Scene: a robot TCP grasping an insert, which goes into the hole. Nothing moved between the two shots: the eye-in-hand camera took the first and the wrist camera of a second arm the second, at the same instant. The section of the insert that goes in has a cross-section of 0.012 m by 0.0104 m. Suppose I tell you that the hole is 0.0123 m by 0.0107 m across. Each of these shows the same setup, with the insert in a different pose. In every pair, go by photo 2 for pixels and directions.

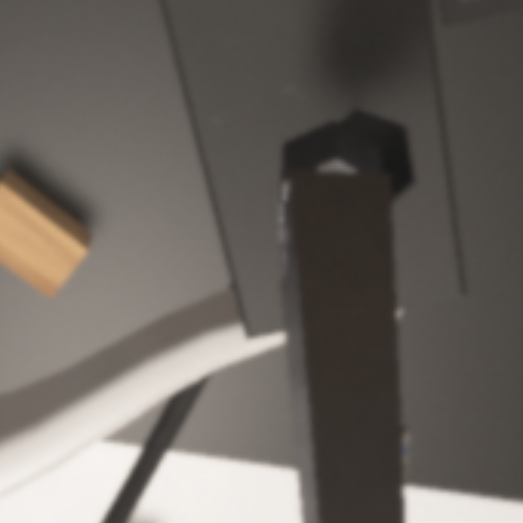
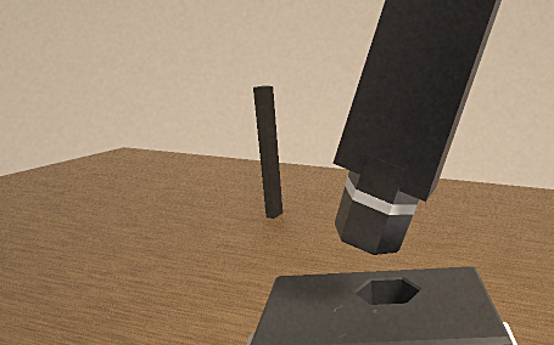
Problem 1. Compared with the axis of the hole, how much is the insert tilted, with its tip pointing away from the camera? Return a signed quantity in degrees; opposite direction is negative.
2
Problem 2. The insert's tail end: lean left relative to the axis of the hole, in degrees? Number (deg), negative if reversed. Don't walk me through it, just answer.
-21
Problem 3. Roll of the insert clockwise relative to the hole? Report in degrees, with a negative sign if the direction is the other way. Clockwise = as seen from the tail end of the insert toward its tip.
16
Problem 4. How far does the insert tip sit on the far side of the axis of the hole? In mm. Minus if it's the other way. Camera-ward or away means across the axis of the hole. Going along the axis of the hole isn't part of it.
-3.9
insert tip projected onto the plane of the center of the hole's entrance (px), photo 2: (368, 300)

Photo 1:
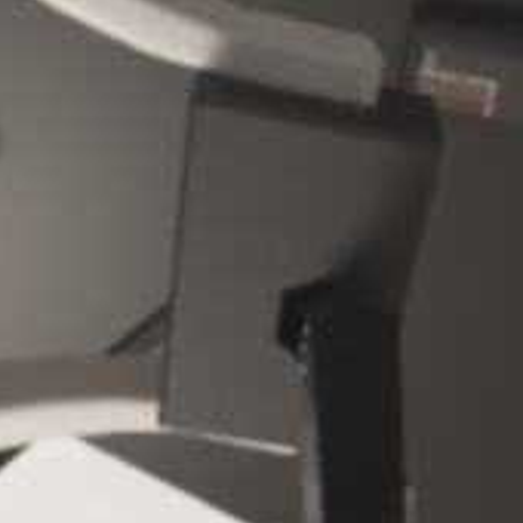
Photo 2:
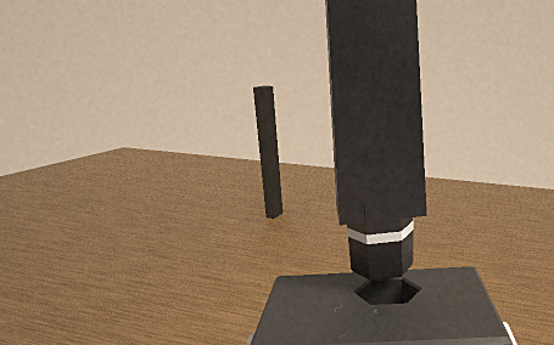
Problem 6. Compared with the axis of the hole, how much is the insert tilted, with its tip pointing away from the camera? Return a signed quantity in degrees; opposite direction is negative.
0
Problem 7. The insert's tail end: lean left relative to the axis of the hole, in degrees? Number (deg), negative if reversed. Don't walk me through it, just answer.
1
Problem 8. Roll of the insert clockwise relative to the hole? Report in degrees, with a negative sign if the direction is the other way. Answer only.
-6
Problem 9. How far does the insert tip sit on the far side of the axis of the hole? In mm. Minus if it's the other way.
2.9
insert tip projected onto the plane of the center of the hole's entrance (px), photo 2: (382, 283)

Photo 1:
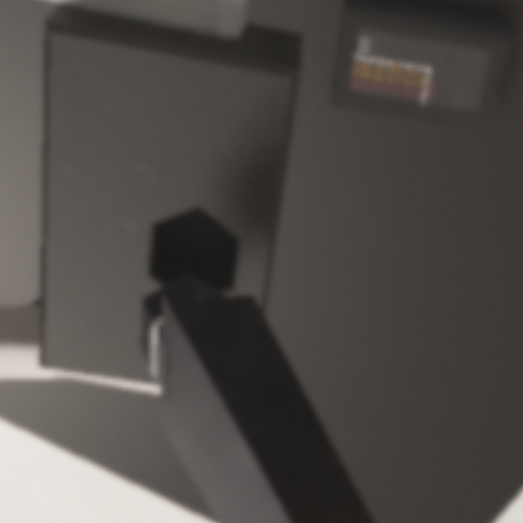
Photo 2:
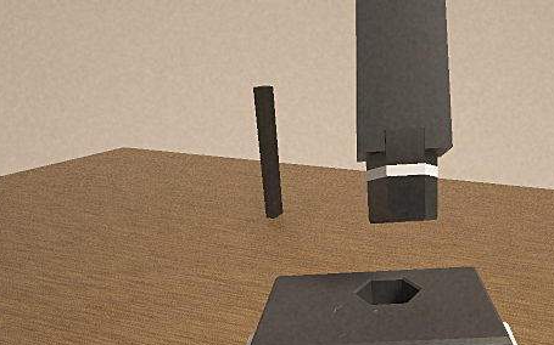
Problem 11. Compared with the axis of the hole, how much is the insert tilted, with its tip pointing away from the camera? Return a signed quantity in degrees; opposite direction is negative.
-19
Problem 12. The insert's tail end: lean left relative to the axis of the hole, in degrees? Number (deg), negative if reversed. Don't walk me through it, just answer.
1
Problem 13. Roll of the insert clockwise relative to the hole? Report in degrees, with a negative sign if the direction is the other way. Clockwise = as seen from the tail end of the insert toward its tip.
-3
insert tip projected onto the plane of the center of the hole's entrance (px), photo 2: (403, 289)

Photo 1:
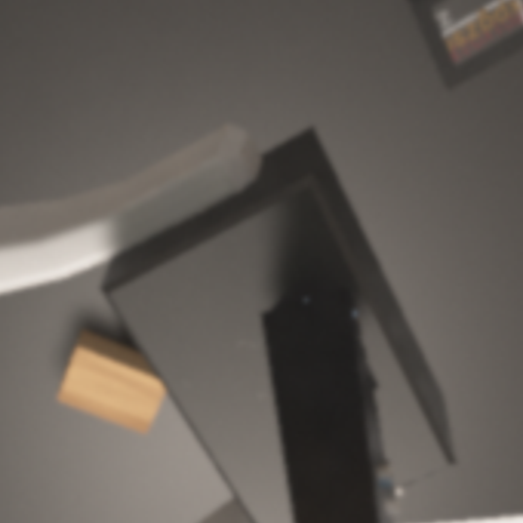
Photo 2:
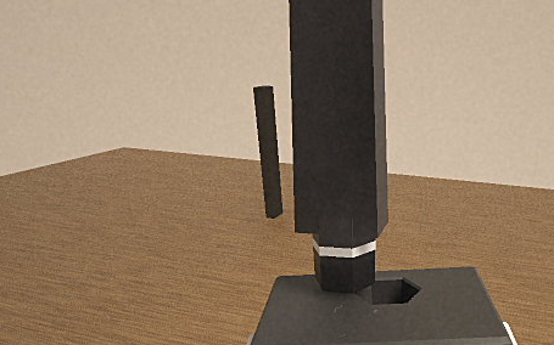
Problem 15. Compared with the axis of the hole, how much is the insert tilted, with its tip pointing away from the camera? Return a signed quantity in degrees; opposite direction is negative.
-2
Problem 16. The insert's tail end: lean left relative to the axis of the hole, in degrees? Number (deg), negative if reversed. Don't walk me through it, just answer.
-3
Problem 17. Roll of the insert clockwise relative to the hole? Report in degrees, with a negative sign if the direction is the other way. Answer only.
13
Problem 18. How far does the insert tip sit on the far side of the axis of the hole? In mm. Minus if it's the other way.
2.6
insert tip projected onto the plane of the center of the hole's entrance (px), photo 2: (344, 286)

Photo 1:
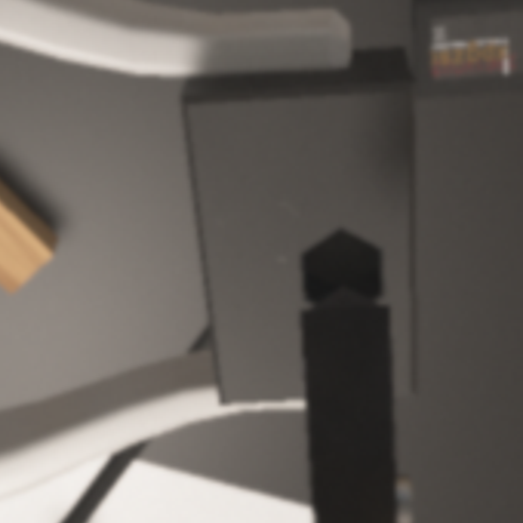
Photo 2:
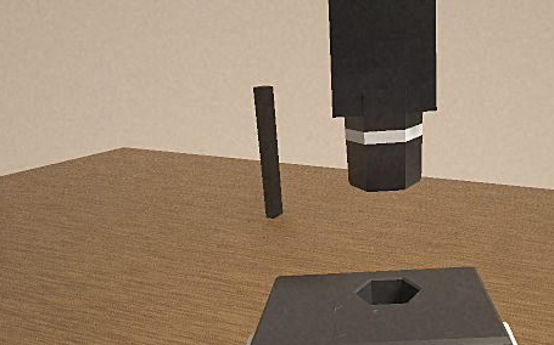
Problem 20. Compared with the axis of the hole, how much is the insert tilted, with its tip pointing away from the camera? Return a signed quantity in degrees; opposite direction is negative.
0
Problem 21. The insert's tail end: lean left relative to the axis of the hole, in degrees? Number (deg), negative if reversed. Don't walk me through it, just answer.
0
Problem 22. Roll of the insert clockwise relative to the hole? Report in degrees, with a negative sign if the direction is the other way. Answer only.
0
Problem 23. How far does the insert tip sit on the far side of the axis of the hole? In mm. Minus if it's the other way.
0.0
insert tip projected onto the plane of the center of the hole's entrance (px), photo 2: (387, 290)

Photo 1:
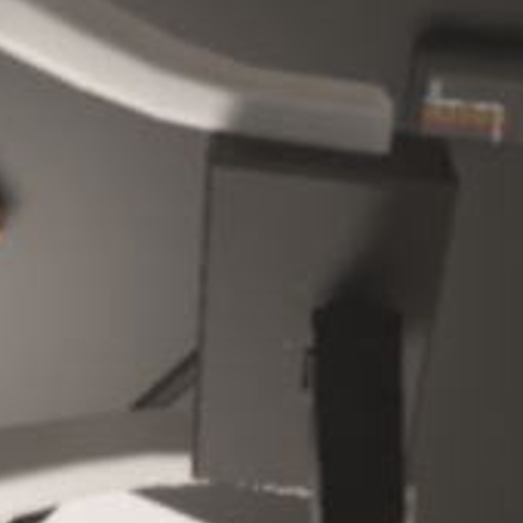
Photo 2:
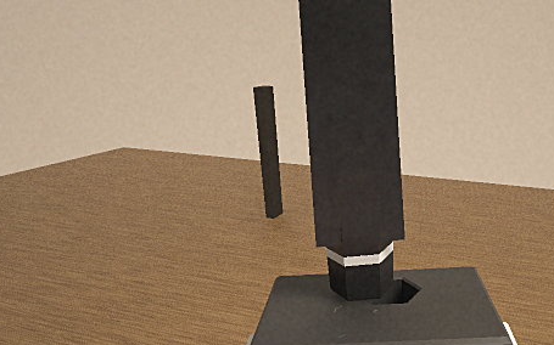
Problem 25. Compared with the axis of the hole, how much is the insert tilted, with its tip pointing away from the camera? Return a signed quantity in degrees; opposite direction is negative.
1
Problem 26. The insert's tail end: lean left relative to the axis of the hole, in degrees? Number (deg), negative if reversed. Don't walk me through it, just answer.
0
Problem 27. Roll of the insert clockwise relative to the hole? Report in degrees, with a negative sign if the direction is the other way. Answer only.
-4
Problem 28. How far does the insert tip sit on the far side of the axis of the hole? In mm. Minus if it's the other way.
-0.1
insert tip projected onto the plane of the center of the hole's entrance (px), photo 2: (362, 291)
